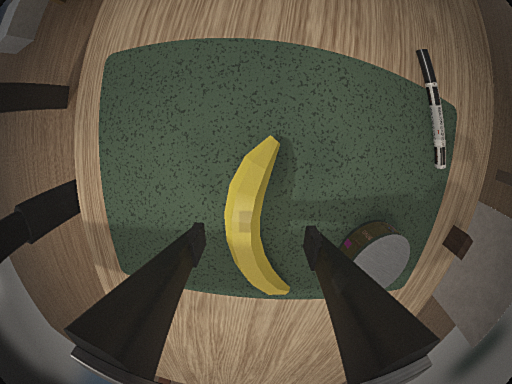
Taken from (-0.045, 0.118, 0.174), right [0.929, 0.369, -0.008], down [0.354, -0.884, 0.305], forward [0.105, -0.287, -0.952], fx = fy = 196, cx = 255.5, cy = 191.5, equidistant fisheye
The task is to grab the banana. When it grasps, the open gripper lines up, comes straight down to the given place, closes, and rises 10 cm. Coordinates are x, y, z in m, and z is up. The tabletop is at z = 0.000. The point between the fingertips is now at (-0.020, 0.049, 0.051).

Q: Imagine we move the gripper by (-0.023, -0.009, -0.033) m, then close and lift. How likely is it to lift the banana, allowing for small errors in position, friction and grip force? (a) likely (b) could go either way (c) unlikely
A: b

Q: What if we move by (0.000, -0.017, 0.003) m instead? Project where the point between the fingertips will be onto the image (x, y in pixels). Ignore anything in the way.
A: (246, 256)

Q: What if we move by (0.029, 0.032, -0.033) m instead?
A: (300, 196)
